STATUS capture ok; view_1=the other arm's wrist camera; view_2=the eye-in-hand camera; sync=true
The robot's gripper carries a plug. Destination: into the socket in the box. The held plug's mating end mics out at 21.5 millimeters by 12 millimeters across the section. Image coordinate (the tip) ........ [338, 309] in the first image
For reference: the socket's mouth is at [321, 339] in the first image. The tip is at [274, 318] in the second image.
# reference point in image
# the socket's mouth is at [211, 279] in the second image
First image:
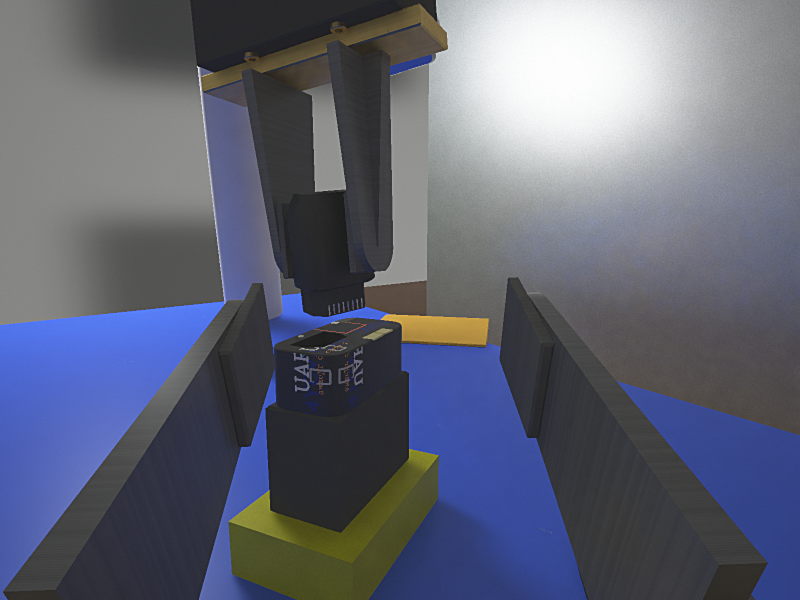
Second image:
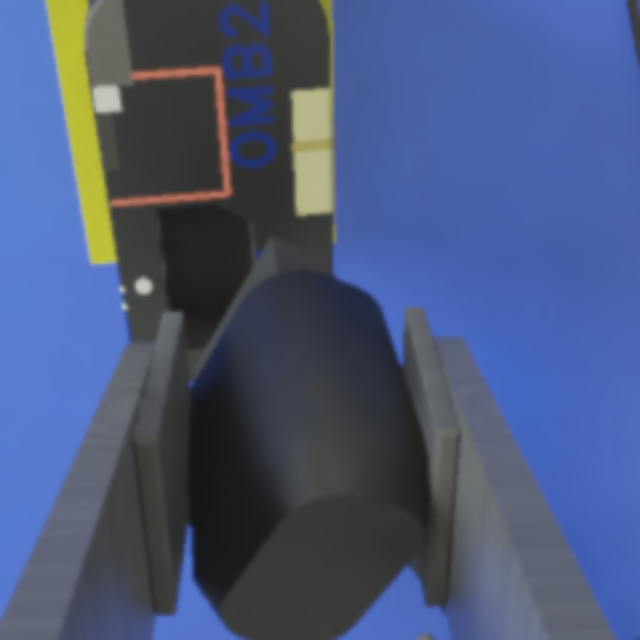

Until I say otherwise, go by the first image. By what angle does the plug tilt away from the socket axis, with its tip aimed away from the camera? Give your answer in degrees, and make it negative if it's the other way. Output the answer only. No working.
+4
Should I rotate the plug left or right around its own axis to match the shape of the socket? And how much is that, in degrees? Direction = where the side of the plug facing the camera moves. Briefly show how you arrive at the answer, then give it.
Across its tip, its midline runs from [310, 315] to [363, 303]
Matched to the socket, that would run from [321, 318] to [353, 301]
So it's rolled about 30° left
Answer: 30 degrees right
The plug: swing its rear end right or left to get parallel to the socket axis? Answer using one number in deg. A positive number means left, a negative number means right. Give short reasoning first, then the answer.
Tip at [338, 309]
30 mm back along its center line: [330, 224]
If it were straight, that would be at [336, 223]
The difference has a component of 6.2 px left
At about 2.95 px/mm, that's 6.2 / 2.95 = 2.1 mm
Its rear end leans asin(2.1 / 30) = 4° that way, so its tip points right
Answer: -4
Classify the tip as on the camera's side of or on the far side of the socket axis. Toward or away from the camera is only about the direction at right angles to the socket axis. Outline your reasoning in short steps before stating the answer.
The first image: tip at [338, 309], socket at [321, 339]
The second image: tip at [274, 318], socket at [211, 279]
Let g be the gap along the axis, d the offset away from the first image's camera, and s the offset to the right in the first image
s ≈ 6.1 mm
In the first image it looks 10.6 mm out along the axis: 0.97 g + 0.25 d = 10.6
In the second image it looks 5.8 mm out along the axis: 0.47 g - 0.75 d - 0.46 s = 5.8
Solving: g = 12.0 mm, d = -4.0 mm
Answer: Camera's side
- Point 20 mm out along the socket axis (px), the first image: [320, 285]
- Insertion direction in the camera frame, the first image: [0.00, 0.98, 0.18]
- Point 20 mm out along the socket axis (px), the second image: [221, 358]
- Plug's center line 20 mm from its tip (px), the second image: [293, 425]
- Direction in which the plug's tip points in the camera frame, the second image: [-0.14, -0.61, 0.78]
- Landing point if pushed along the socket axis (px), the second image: [264, 274]
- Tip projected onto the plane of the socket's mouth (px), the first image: [338, 341]
